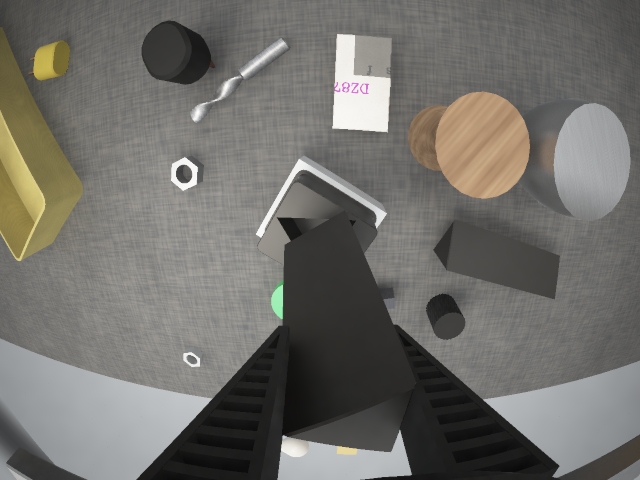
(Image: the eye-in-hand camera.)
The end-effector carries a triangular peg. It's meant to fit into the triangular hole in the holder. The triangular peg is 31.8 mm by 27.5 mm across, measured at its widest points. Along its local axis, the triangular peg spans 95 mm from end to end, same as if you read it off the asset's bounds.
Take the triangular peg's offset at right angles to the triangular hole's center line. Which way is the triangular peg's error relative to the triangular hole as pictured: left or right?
Right

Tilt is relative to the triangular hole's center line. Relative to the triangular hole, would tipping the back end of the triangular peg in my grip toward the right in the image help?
No

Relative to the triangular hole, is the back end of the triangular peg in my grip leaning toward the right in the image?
Yes

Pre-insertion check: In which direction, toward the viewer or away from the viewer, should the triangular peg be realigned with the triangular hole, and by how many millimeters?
Away from the viewer, 3 mm

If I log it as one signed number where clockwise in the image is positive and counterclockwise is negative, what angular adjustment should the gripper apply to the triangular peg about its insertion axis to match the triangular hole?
31°

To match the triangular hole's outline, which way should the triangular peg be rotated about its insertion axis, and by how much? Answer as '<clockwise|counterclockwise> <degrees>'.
clockwise 31

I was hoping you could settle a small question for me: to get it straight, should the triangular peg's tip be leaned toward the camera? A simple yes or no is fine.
No

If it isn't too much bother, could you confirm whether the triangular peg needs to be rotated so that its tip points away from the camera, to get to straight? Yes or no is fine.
Yes
